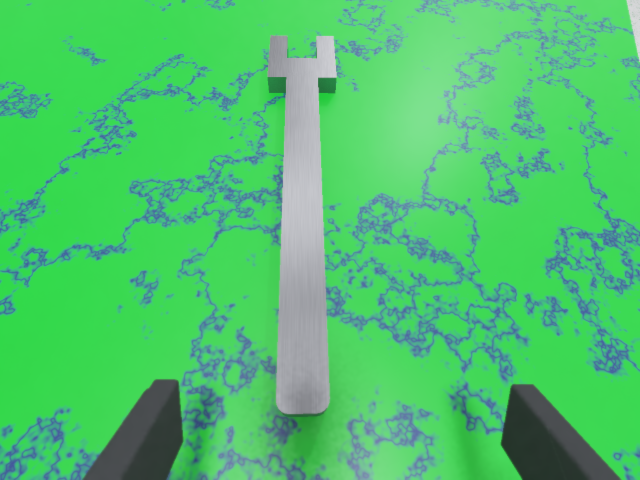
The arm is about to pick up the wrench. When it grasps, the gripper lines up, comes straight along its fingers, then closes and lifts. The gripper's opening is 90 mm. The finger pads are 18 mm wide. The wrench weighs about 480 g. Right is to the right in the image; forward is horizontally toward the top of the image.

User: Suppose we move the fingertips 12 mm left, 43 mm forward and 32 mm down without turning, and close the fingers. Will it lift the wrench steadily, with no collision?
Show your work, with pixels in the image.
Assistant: Open fingertips: [194, 305] and [412, 309]
Their height above the table: 13 mm
Way in: clear.
The fingers overlap it by 7 mm from their tips.
Width at the pads: 19 mm
Once gripped, the pads press on it head-on.
Weight: about 480 g
Center of mass: [302, 157]
That's more twist than the pads can resist.
Answer: No.
